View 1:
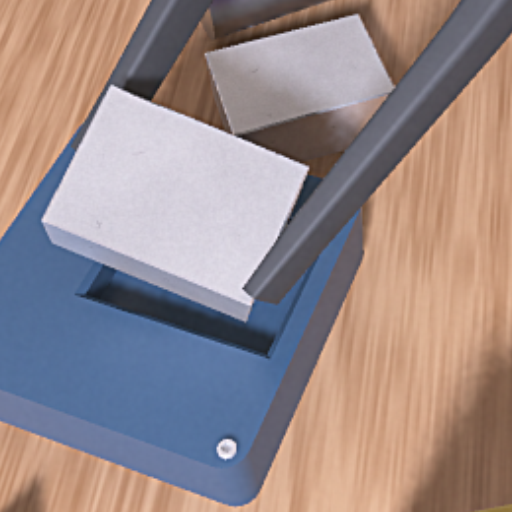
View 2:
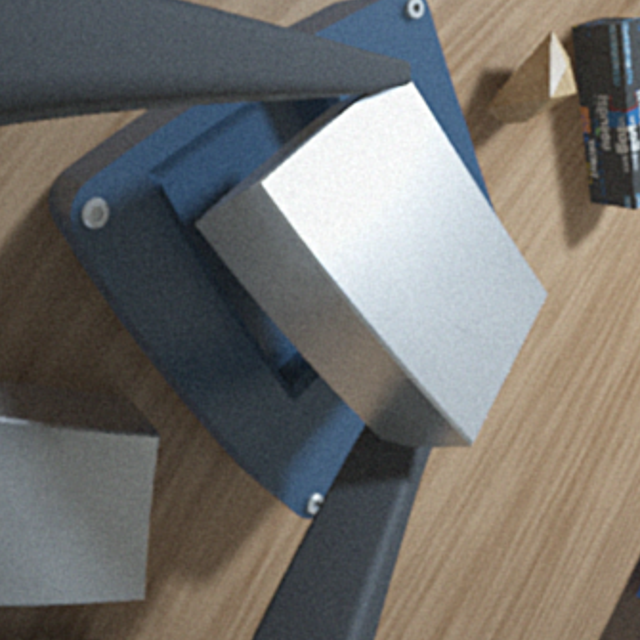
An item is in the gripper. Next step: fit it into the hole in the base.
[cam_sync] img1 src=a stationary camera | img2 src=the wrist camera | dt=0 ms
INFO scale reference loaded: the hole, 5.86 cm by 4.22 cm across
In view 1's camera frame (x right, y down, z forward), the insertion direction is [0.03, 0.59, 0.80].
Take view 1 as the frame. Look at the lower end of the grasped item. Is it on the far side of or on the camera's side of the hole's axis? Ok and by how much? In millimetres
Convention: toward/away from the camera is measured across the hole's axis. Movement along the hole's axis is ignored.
far side, 5.1 mm
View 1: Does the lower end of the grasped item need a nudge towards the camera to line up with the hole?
yes
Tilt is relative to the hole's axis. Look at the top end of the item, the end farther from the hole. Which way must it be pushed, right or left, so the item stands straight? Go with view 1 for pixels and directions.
Left
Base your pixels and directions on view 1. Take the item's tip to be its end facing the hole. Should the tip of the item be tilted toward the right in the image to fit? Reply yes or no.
yes
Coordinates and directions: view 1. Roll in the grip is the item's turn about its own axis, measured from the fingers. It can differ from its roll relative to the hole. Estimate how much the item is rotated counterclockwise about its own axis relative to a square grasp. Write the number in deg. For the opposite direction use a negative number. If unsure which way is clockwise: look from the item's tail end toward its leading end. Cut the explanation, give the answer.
22
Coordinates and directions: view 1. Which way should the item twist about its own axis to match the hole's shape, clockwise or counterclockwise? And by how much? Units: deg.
clockwise, 1 degree
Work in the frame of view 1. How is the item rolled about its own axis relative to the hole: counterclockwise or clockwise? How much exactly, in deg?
counterclockwise, 1 degree
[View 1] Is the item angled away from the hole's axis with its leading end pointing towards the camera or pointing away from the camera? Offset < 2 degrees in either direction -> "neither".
away
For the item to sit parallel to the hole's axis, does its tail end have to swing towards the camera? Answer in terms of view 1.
no
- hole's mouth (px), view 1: [204, 262]
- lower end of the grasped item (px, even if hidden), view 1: [179, 217]
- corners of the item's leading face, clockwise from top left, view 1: [117, 119], [297, 194], [244, 319], [55, 242]
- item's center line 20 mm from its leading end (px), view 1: [179, 196]
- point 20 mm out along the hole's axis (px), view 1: [194, 223]
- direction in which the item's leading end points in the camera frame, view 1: [-0.16, 0.29, 0.95]
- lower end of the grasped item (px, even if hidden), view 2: [351, 275]
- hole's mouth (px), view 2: [300, 234]
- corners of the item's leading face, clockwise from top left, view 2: [198, 225], [327, 113], [467, 311], [388, 444]
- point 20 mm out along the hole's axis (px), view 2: [353, 249]
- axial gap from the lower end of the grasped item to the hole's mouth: 17.5 mm
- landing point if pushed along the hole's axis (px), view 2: [306, 260]
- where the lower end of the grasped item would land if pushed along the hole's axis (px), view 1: [189, 252]
